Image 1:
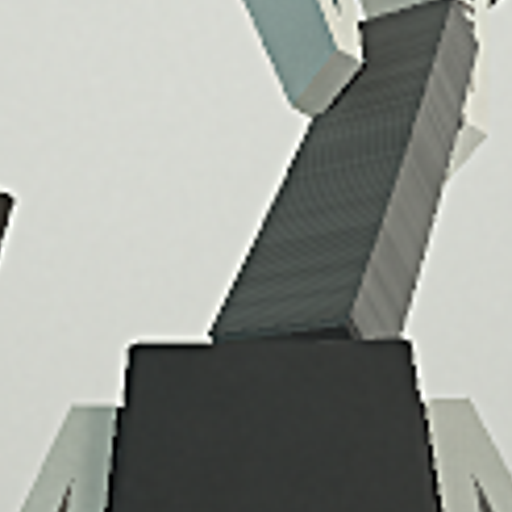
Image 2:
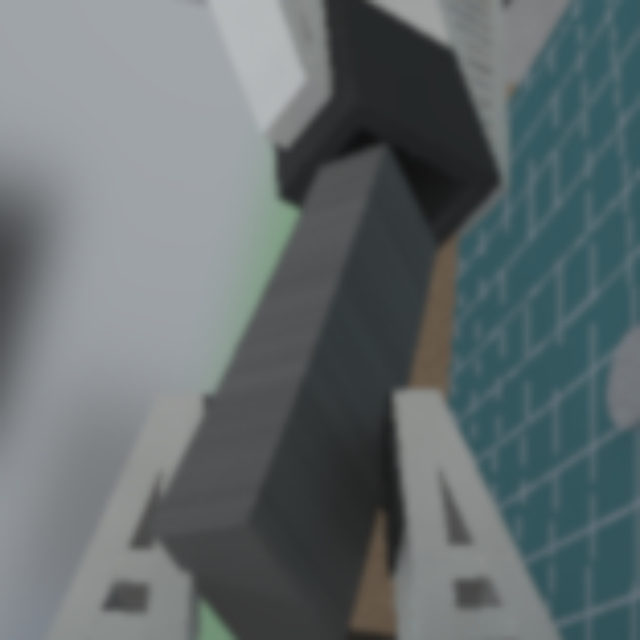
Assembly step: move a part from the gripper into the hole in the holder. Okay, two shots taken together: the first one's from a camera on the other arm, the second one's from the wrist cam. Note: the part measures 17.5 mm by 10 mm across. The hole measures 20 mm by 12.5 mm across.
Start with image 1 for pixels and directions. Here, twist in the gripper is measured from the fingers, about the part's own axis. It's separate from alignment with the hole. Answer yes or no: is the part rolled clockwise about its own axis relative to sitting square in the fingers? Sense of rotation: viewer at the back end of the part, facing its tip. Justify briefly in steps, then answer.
Across its tip, its midline runs from x=231, y=369 to x=362, y=353
Square in the fingers, that would run from x=253, y=390 to x=340, y=330
So it's rolled about 27° counterclockwise
Answer: no
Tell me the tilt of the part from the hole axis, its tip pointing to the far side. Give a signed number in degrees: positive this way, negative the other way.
-2
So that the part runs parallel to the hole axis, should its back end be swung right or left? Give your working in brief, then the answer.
Tip at x=295, y=362
50 mm back along its center line: x=393, y=102
If it were straight, that would be at x=280, y=88
The difference has a component of 111.5 px right
At about 6.95 px/mm, that's 111.5 / 6.95 = 16.0 mm
Its back end leans asin(16.0 / 50) = 19° that way, so its tip points left
Answer: left
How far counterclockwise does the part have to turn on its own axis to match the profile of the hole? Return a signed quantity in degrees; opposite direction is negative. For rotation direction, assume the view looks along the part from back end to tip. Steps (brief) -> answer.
Across its tip, its midline runs from x=231, y=369 to x=362, y=353
Matched to the hole, that would run from x=223, y=345 to x=369, y=378
So it's rolled about 28° clockwise
Answer: +28
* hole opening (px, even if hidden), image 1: x=269, y=401
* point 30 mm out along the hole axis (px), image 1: x=264, y=208
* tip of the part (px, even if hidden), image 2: x=380, y=205
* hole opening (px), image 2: x=392, y=190
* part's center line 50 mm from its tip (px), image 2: x=300, y=444
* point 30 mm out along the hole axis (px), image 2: x=423, y=339
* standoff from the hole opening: 5.3 mm
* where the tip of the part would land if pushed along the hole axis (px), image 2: x=376, y=182
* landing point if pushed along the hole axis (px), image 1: x=296, y=401
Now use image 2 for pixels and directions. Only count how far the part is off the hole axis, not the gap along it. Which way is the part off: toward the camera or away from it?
Toward the camera, 2.0 mm.
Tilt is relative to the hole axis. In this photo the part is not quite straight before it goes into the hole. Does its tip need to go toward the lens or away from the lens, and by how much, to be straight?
Toward the lens, 13°
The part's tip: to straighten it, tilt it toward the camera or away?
Toward, by 13°.
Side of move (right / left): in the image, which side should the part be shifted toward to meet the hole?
Right
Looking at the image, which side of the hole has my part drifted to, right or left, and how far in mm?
Left, 2.0 mm
